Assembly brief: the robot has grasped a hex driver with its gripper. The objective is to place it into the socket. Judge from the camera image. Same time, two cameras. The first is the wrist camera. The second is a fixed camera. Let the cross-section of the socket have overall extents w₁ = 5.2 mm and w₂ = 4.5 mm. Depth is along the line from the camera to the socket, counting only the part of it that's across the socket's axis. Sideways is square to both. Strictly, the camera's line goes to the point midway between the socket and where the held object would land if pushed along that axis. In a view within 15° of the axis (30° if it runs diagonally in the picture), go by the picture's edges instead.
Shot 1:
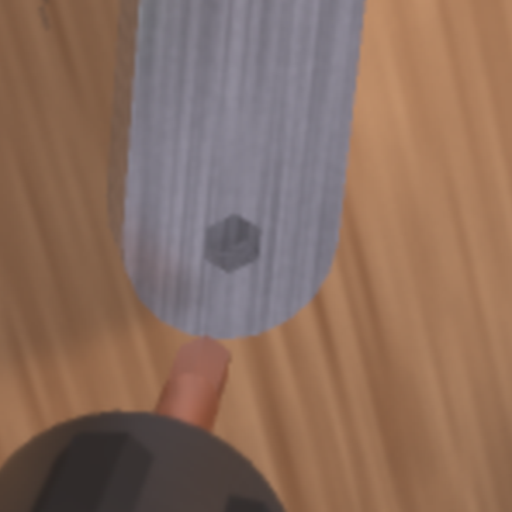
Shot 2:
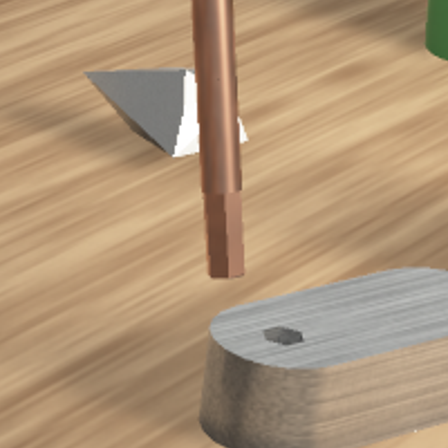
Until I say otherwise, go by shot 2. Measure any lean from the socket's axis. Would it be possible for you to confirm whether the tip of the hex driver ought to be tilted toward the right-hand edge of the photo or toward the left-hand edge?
It ought to be tilted toward the left-hand edge.

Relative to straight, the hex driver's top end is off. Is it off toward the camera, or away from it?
away

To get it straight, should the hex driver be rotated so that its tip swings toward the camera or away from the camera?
Away from the camera

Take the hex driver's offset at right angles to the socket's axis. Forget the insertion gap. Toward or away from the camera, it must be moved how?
Away from the camera

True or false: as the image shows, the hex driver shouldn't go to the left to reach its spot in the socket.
True

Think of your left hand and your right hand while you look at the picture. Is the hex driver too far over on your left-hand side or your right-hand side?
It's too far over on the left-hand side.
